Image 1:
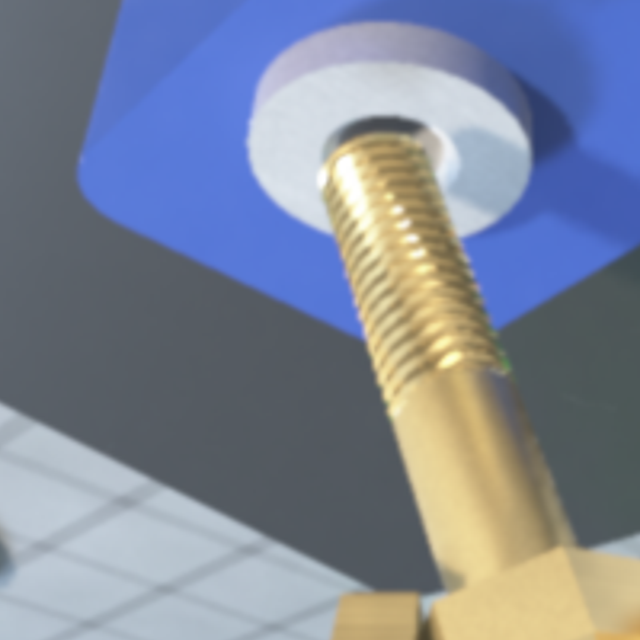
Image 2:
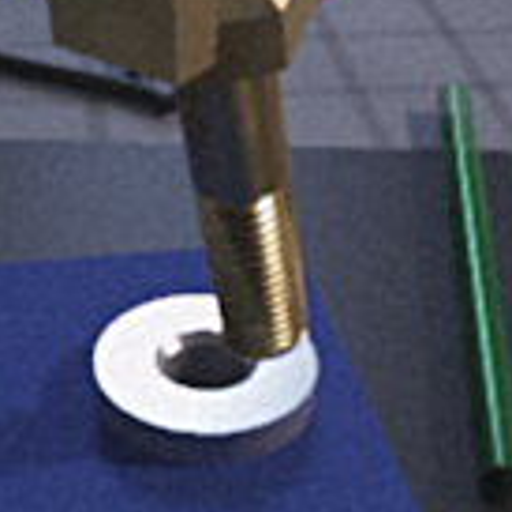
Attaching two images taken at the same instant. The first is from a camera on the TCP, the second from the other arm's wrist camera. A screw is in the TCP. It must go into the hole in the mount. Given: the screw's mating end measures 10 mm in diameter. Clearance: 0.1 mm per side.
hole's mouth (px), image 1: (390, 161)
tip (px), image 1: (373, 170)
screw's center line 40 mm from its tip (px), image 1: (515, 578)
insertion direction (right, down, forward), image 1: [0.00, -0.80, 0.60]
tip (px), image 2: (264, 329)
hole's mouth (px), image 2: (206, 359)
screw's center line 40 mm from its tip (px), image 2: (221, 47)
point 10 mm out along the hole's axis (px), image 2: (209, 289)
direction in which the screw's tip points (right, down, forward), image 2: [0.15, 0.54, 0.82]
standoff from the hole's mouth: 7.5 mm
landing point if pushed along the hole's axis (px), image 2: (260, 382)
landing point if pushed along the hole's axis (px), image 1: (379, 106)
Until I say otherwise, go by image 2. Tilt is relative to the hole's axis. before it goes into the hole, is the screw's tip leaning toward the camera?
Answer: no
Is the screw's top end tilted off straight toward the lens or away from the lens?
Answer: Toward the lens, 17 degrees.
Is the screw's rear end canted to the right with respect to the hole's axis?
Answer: no
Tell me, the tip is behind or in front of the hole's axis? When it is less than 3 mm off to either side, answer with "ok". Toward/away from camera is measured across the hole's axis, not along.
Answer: in front
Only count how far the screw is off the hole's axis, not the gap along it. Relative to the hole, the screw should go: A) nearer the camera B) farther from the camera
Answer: B
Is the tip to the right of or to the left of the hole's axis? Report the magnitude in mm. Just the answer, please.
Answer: right, 6.6 mm
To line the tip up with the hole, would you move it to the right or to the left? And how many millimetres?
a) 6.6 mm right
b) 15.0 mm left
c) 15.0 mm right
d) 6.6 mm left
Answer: d
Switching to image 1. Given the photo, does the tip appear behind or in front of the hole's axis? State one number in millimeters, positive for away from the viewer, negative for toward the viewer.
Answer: -7.4
